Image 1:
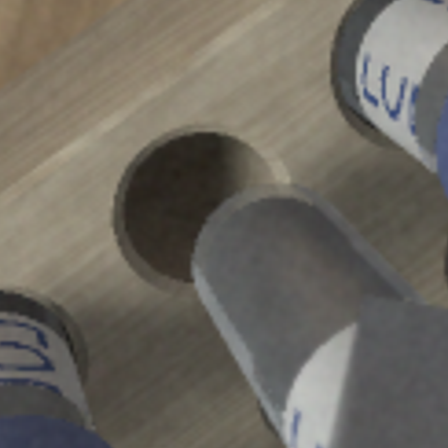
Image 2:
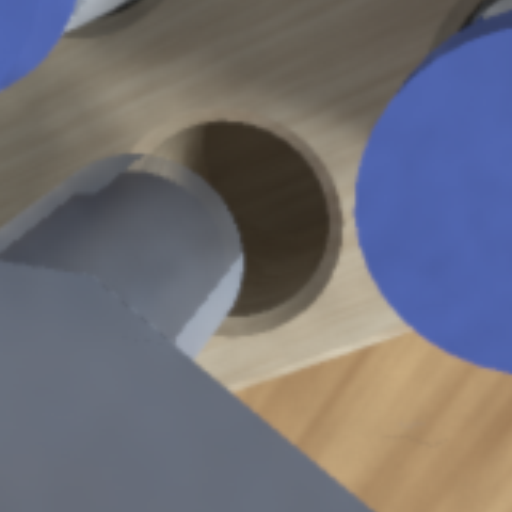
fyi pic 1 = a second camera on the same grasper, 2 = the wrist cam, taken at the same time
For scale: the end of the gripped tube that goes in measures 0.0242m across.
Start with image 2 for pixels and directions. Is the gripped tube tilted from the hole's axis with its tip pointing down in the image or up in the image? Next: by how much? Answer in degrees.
0.0 degrees
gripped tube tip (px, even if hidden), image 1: x=270, y=257
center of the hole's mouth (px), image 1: x=206, y=214
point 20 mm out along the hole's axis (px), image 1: x=239, y=261
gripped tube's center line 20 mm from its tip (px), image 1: x=313, y=313
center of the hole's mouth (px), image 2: x=222, y=225
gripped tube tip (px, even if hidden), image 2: x=140, y=254
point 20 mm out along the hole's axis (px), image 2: x=180, y=273
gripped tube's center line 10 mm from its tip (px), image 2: x=114, y=280
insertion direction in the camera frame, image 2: [0.40, -0.35, 0.85]
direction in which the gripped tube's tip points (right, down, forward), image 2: [0.40, -0.35, 0.85]
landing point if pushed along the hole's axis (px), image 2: x=181, y=212
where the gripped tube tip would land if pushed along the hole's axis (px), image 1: x=238, y=215
